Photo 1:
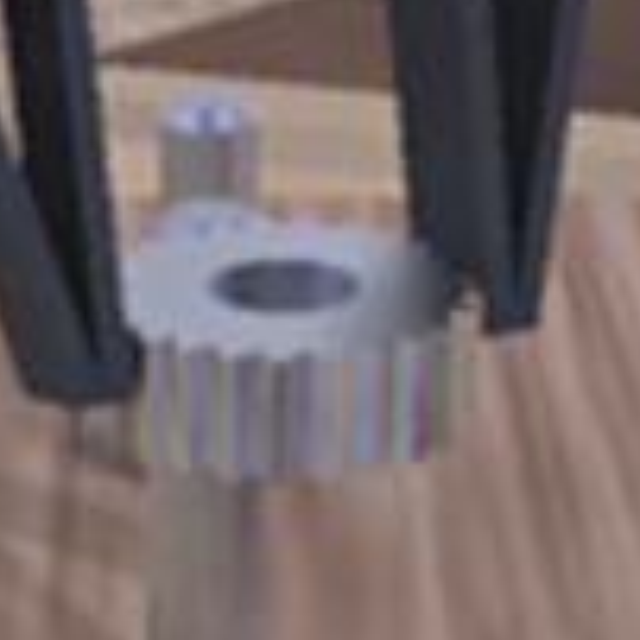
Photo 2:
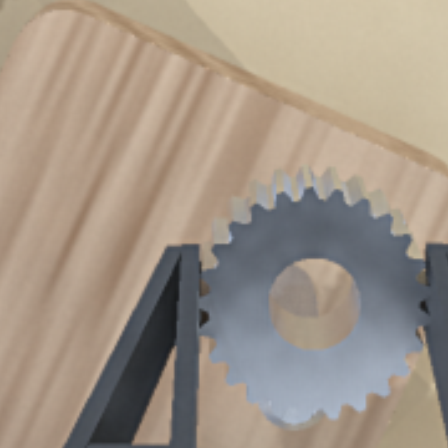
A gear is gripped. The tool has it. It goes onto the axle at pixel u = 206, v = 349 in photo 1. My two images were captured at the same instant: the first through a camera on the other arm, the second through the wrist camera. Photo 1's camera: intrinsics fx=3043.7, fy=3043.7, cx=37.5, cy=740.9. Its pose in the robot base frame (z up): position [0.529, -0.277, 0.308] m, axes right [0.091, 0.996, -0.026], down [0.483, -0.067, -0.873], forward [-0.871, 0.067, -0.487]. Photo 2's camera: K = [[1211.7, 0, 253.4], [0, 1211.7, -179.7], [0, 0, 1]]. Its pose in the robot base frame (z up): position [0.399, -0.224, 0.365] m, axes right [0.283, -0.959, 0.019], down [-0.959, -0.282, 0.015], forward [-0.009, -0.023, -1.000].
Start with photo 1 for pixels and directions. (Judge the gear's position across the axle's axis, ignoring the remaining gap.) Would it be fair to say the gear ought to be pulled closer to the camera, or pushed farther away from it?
pushed

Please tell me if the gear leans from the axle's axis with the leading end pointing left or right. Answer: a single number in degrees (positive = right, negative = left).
0.0

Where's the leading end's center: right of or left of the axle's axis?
right

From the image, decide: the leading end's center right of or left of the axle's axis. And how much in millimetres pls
right, 4.9 mm

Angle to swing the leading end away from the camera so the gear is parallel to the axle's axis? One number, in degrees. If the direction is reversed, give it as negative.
0.0

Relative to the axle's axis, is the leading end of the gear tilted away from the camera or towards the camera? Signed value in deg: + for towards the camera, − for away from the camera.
0.0
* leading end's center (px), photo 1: (281, 404)
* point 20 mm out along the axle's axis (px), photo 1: (206, 61)
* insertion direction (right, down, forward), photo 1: [0.03, 0.87, 0.49]
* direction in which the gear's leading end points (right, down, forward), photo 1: [0.03, 0.87, 0.49]
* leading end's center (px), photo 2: (309, 274)
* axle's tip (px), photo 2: (294, 399)
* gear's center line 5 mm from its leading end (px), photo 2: (312, 292)
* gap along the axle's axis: 1.9 mm
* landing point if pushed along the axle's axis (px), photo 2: (308, 268)
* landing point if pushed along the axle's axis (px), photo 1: (281, 432)

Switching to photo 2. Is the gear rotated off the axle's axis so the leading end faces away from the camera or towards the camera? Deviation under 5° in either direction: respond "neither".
neither

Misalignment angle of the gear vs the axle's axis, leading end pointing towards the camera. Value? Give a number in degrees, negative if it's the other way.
0.0
